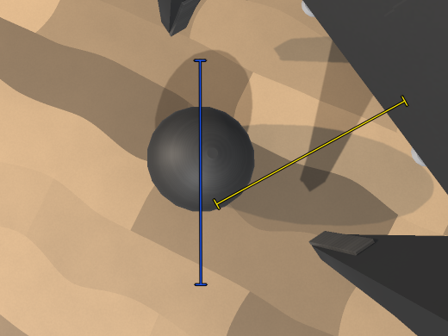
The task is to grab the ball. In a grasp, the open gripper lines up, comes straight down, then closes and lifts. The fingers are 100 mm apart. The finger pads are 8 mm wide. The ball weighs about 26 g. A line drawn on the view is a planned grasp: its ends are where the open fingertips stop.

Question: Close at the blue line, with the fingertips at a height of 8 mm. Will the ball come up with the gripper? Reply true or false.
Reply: true
